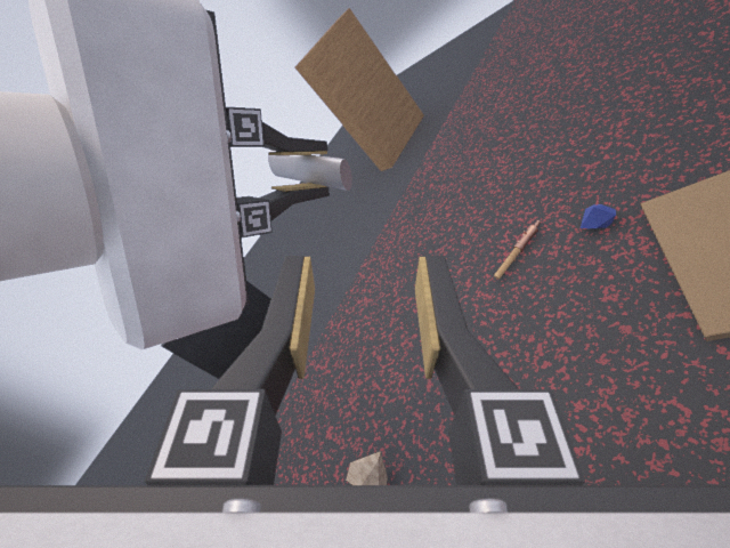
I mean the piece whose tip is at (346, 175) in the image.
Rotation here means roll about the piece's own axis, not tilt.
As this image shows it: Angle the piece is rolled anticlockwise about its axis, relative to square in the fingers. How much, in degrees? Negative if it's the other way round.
+16
